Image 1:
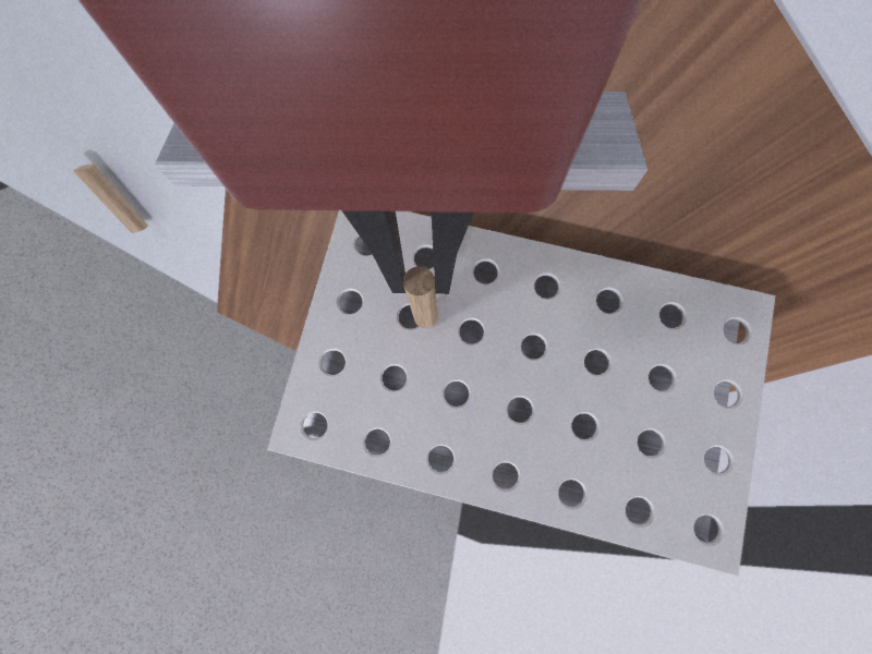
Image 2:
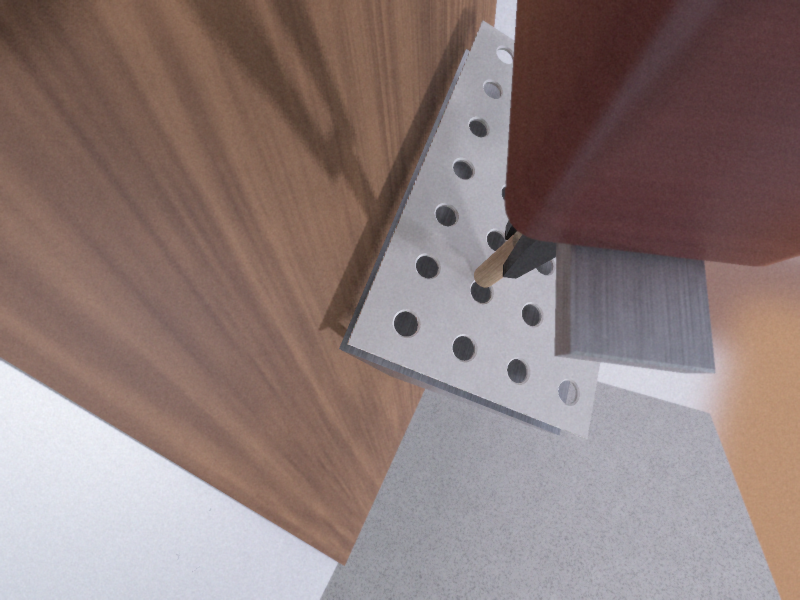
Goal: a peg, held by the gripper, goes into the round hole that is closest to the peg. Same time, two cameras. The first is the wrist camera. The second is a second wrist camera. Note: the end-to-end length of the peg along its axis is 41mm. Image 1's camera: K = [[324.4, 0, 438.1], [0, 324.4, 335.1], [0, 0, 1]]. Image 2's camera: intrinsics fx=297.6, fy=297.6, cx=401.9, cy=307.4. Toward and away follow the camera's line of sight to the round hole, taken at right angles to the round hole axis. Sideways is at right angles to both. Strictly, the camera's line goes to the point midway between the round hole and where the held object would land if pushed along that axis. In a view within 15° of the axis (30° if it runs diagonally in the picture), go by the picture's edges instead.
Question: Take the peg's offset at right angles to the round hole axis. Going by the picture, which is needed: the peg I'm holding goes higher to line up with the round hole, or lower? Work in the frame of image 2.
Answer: lower
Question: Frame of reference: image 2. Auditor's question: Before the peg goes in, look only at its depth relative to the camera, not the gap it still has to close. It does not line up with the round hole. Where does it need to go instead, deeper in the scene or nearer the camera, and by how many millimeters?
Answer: Nearer the camera, 5 mm
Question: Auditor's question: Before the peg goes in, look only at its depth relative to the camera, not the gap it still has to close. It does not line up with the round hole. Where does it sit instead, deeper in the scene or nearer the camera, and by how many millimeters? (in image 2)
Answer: Deeper in the scene, 5 mm
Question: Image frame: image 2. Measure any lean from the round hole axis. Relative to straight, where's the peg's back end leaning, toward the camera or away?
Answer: It's leaning toward the camera.
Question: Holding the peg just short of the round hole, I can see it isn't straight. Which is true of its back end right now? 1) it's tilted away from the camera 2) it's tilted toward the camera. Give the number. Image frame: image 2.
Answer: 2
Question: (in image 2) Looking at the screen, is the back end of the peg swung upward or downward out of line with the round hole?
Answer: upward
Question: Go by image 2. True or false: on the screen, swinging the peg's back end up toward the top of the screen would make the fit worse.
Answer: True
